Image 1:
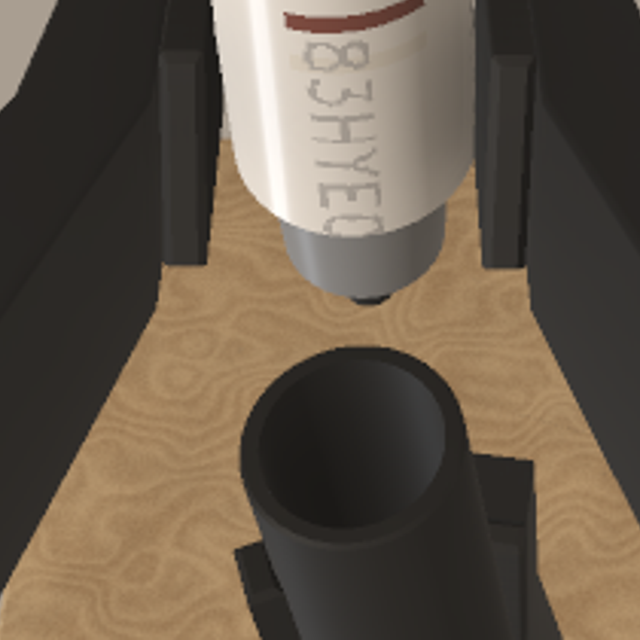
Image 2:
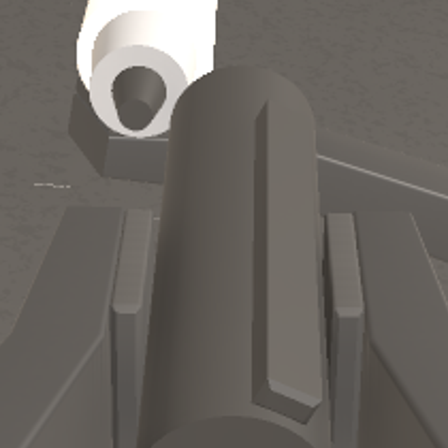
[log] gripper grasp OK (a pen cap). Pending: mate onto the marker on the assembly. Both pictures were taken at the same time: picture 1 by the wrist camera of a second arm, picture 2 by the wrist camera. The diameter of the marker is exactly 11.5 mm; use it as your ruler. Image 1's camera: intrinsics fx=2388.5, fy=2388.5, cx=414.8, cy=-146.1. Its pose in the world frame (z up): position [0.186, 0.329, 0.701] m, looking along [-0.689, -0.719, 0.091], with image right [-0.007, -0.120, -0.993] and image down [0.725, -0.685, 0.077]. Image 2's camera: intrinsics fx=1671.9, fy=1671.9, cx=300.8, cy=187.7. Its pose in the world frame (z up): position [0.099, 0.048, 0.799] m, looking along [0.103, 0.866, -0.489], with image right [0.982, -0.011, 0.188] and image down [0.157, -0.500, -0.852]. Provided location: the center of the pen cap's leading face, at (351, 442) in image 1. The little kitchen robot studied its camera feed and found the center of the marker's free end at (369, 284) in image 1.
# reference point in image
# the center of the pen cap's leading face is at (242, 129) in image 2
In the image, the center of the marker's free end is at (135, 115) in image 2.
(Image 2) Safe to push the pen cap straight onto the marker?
Not yet. Tilt the pen cap's tail end 5° closer to the camera, pivoting on its leading end. Move the pen cap 10.8 mm left. Then guide it straight on.
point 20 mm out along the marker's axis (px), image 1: (384, 439)
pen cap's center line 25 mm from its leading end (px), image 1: (404, 624)
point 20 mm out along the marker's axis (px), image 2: (121, 202)
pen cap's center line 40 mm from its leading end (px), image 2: (236, 370)
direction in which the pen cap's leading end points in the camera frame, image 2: [-0.02, -0.51, 0.86]
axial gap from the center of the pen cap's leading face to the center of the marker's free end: 1.5 mm
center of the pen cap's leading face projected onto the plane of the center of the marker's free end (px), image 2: (242, 123)
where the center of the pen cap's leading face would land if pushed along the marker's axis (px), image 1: (350, 429)

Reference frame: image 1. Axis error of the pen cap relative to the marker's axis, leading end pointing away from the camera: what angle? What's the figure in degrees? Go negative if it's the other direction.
1

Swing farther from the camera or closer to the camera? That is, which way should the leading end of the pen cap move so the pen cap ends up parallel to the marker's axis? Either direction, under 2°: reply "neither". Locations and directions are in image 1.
neither
